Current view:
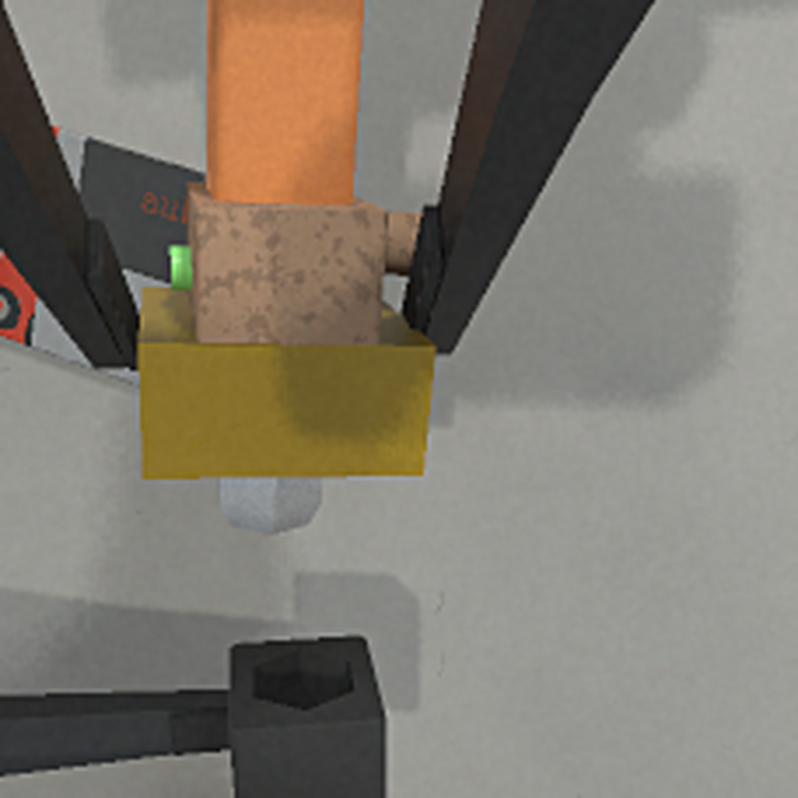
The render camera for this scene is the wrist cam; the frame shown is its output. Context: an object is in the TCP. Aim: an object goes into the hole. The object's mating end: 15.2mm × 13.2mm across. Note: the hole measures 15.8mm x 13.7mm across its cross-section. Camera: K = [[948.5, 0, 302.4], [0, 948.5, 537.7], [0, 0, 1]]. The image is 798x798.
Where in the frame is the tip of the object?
(267, 517)
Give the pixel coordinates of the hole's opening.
(302, 678)
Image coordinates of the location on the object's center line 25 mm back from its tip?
(272, 331)
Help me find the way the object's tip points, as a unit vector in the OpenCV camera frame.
[-0.04, 0.91, 0.41]
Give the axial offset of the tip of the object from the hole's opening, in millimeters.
22.1
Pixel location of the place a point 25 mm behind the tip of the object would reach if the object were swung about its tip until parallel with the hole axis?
(256, 331)
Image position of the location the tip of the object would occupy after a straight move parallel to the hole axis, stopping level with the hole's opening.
(276, 657)
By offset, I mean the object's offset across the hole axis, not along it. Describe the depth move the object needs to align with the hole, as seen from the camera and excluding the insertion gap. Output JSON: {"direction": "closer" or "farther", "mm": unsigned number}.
{"direction": "closer", "mm": 5.9}
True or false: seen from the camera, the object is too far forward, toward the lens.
False
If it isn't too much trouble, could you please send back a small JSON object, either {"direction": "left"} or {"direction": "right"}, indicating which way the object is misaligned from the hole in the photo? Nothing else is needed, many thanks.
{"direction": "left"}
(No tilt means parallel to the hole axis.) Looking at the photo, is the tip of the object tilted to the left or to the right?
To the left.
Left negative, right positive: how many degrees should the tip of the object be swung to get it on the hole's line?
4.6°
